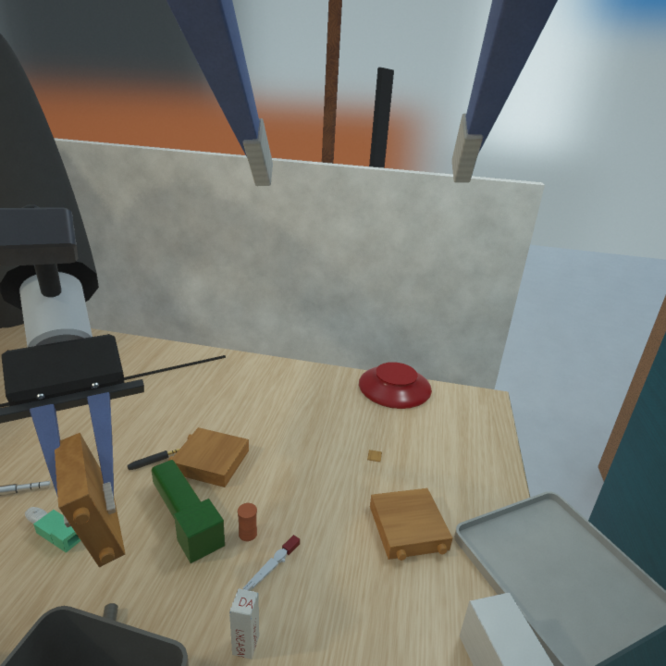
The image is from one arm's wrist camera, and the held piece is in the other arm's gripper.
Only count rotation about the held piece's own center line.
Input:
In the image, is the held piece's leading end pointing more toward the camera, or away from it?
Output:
toward
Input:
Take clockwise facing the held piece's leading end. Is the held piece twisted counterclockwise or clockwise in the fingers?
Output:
counterclockwise
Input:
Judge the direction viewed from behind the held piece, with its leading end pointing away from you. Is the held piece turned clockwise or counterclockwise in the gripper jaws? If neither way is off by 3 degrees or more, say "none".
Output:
clockwise
